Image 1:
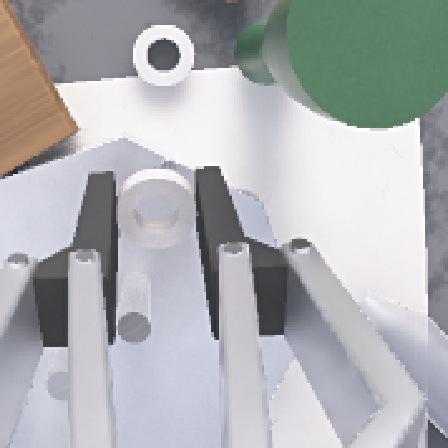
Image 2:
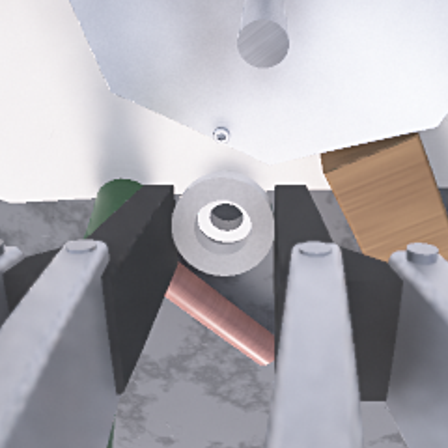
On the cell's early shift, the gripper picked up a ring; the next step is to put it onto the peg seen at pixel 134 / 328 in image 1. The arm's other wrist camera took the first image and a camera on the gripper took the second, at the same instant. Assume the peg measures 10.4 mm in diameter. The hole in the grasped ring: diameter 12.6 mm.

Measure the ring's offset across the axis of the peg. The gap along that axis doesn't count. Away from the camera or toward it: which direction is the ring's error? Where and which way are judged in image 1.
Toward the camera.
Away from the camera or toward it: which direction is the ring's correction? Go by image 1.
Away from the camera.
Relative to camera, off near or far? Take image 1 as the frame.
Near
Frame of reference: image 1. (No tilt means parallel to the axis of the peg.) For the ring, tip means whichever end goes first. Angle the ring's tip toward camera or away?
away
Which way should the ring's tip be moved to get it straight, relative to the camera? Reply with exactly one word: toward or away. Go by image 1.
away
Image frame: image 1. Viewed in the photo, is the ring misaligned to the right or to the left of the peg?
Right
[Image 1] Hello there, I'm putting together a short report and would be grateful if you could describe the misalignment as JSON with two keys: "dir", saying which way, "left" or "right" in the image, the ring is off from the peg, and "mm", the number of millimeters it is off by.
{"dir": "right", "mm": 5.8}
